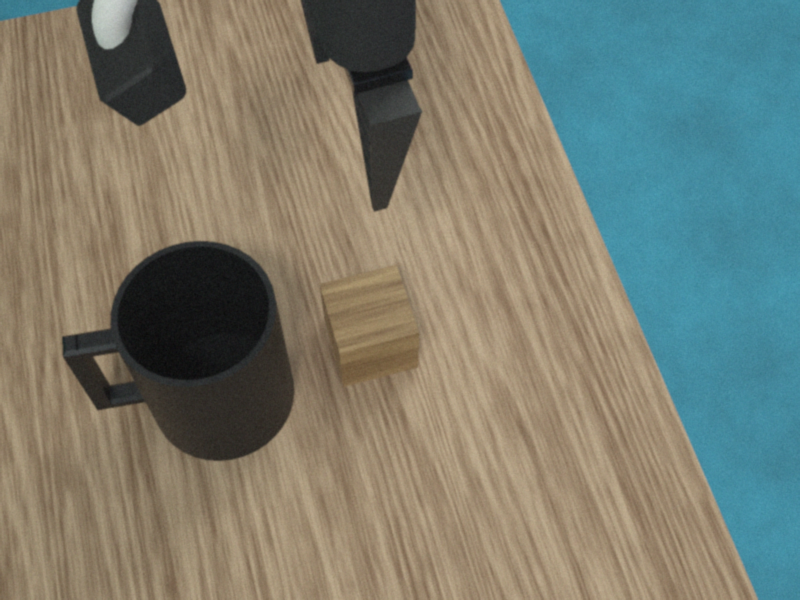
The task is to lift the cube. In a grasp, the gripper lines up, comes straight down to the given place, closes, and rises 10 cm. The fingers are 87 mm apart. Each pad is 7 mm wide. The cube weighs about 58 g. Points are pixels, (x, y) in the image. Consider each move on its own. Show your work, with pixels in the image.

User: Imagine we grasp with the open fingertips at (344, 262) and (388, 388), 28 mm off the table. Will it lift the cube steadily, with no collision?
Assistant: Way in: clear.
The fingers overlap it by 18 mm from their tips.
Width at the pads: 45 mm
Once gripped, the pads press on it head-on.
Weight: about 58 g
Center of mass: (369, 326), 2 mm horizontally from the middle of where it's gripped
The pads can hold that.
Answer: Yes.

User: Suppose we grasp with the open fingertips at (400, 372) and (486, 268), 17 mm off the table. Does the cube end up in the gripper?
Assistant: Way in: clear.
The fingers overlap it by 29 mm from their tips.
They only catch its edge, so the first finger pushes it aside.
Answer: No.

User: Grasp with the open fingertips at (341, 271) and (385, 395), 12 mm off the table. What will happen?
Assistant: Way in: clear.
The fingers overlap it by 34 mm from their tips.
Width at the pads: 45 mm
Once gripped, the pads press on it head-on.
Weight: about 58 g
Center of mass: (369, 326), 4 mm horizontally from the middle of where it's gripped
The pads can hold that.
Answer: It's held firmly, and lifts cleanly.

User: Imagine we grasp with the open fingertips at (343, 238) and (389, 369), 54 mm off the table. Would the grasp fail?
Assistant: Way in: clear.
Between the pads: nothing. They close 9 mm short of it.
Answer: Yes

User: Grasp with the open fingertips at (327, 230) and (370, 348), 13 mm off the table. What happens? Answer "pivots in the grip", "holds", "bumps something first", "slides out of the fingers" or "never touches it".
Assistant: Way in: a finger hits the cube at (363, 324).
Answer: bumps something first

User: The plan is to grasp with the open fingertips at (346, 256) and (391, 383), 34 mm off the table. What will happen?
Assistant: Way in: clear.
The fingers overlap it by 12 mm from their tips.
Width at the pads: 45 mm
Once gripped, the pads press on it head-on.
Weight: about 58 g
Center of mass: (369, 326), 1 mm horizontally from the middle of where it's gripped
The pads can hold that.
Answer: It's held firmly, and lifts cleanly.

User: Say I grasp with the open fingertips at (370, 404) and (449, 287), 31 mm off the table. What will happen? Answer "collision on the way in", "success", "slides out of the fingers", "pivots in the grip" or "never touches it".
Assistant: Way in: clear.
The fingers overlap it by 14 mm from their tips.
They meet a corner or a slope.
That's too steep for friction to hold.
Answer: slides out of the fingers

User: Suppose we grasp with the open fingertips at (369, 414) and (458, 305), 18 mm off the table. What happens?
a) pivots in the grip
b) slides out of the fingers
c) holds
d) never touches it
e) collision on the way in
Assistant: Way in: clear.
The fingers overlap it by 28 mm from their tips.
They meet a corner or a slope.
That's too steep for friction to hold.
Answer: b
